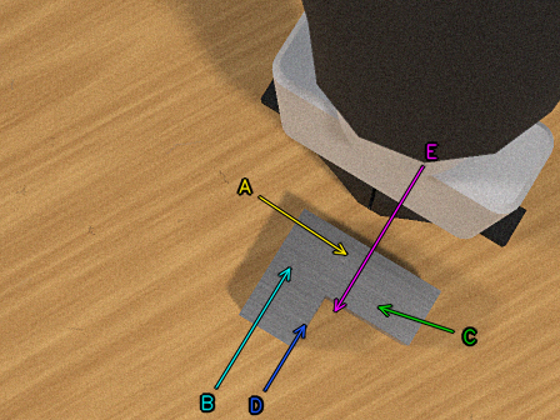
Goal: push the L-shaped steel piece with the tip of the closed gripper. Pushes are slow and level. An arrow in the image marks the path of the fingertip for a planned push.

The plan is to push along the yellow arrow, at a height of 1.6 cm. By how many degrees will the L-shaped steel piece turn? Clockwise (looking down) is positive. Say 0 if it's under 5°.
25
